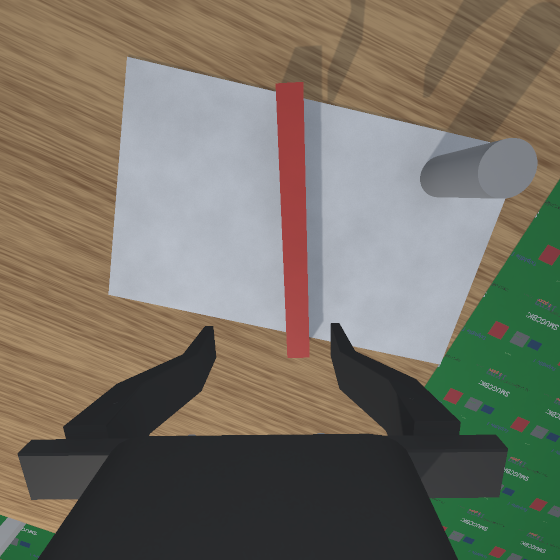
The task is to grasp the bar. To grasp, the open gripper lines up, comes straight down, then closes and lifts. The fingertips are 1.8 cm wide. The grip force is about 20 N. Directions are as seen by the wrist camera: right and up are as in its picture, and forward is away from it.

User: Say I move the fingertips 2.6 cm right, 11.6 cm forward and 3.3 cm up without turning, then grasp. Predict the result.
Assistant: It's held firmly, and lifts cleanly.
